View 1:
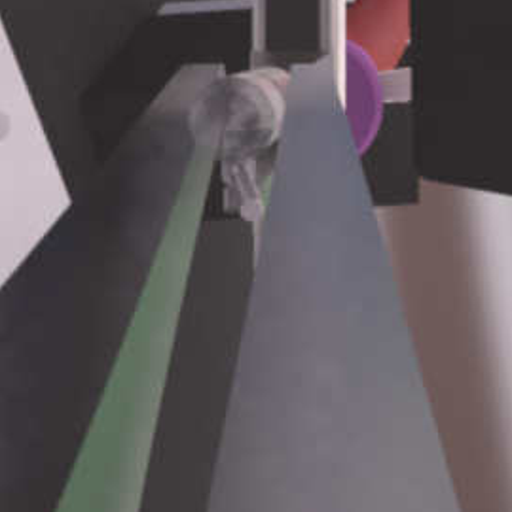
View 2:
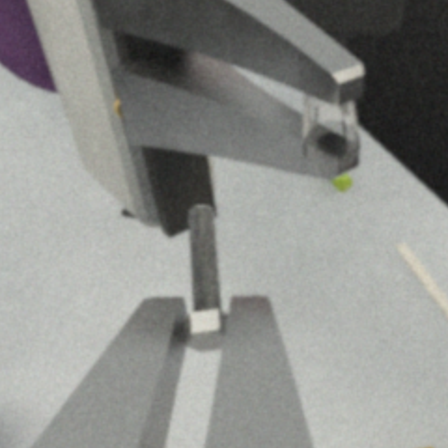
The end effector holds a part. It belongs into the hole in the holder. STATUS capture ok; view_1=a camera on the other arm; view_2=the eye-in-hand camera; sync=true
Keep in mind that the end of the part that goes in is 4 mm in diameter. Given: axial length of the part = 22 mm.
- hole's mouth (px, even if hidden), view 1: [269, 98]
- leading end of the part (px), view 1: [252, 210]
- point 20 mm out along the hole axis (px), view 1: [289, 87]
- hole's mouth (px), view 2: [331, 147]
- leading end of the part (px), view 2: [201, 212]
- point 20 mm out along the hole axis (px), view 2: [336, 219]
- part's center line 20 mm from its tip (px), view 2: [208, 332]
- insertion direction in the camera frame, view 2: [0.01, -0.67, 0.75]
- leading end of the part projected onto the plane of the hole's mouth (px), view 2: [210, 176]
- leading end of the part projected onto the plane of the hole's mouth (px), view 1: [237, 232]
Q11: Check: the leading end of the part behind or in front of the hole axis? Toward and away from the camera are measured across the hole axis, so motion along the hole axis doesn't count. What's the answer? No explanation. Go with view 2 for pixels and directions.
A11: behind
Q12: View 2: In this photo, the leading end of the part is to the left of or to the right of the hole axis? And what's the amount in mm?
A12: left, 19.2 mm
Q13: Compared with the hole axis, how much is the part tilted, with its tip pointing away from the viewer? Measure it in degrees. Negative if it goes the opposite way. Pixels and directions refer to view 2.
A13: -18
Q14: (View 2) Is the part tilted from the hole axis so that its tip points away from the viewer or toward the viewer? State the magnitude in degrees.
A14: toward, 18 degrees
